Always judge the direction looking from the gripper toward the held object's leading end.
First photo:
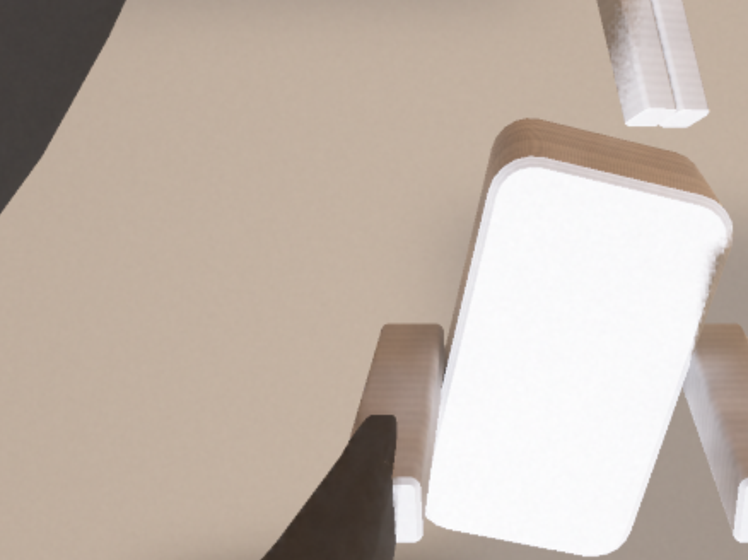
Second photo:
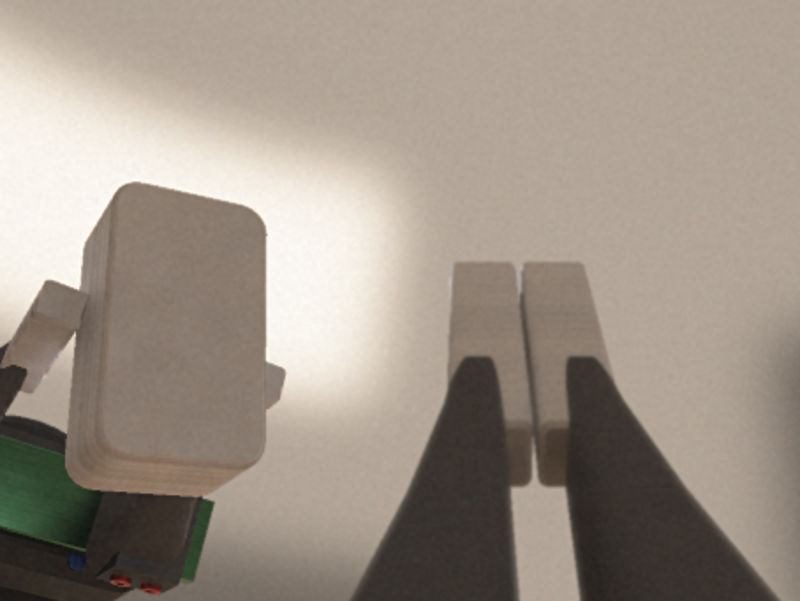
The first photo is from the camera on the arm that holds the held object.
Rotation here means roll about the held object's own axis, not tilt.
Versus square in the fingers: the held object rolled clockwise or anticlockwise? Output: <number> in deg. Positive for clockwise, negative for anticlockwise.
+14
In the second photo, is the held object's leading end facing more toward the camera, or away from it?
Toward
